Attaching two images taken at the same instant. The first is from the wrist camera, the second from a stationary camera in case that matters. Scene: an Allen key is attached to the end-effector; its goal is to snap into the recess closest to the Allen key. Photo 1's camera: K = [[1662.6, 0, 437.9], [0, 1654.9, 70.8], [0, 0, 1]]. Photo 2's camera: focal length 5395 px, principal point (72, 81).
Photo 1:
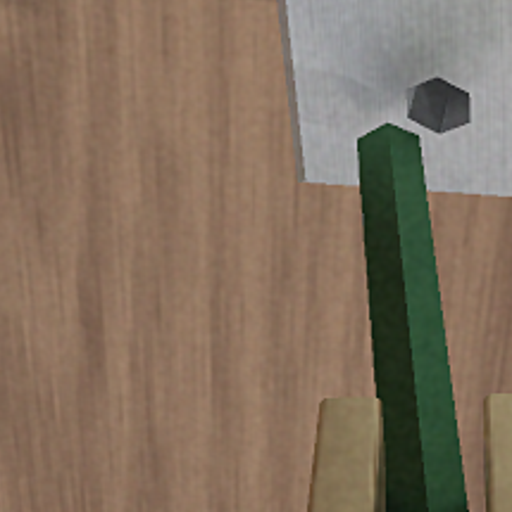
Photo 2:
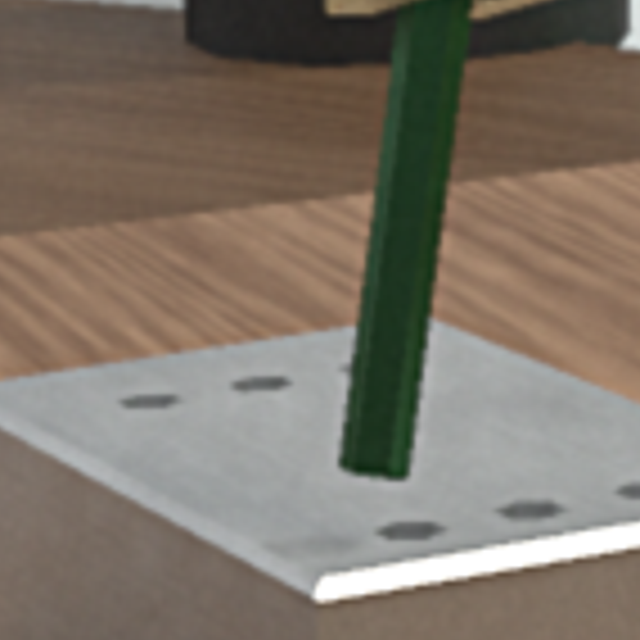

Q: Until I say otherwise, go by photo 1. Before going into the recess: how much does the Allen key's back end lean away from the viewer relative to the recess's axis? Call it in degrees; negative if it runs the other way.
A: -7
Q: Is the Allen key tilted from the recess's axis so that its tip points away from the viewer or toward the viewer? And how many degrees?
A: Away, 7 degrees
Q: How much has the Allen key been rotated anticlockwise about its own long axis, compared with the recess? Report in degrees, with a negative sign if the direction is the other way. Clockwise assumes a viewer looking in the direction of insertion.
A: -1
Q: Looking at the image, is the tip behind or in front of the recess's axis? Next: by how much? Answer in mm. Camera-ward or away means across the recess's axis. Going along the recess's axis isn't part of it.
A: Behind, 1.4 mm
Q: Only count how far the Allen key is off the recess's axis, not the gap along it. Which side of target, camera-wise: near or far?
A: Far.
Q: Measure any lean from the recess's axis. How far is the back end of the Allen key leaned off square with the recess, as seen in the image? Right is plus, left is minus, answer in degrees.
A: 12°
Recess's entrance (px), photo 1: (438, 105)
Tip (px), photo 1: (388, 149)
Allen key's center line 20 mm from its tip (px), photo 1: (406, 328)
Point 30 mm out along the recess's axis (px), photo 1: (367, 398)
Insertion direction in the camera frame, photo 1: [0.15, -0.59, 0.79]
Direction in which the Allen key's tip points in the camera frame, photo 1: [-0.08, -0.54, 0.83]
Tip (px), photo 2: (373, 475)
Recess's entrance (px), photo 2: (410, 530)
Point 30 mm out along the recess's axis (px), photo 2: (389, 130)
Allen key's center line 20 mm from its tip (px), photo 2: (409, 204)
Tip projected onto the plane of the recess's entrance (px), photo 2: (376, 539)
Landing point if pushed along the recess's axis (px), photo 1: (398, 110)
